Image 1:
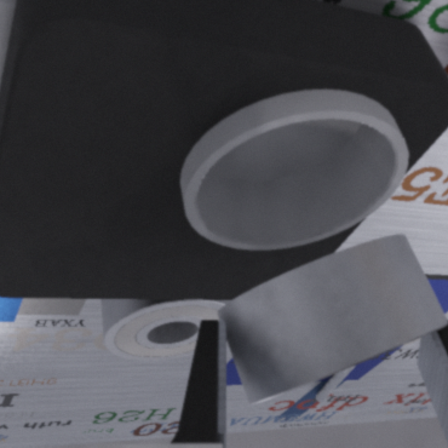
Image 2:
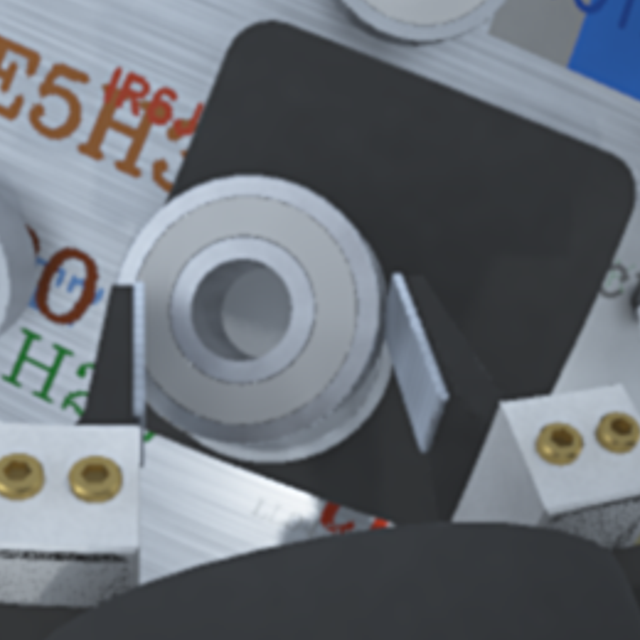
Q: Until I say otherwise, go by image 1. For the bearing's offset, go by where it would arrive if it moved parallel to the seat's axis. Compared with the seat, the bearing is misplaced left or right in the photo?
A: Left
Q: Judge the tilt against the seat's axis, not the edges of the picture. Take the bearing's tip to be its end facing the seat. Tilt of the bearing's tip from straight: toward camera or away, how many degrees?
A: Toward, 19°
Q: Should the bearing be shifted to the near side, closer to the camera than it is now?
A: Yes
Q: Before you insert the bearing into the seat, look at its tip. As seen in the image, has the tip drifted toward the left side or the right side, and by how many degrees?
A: The left side, 6 degrees
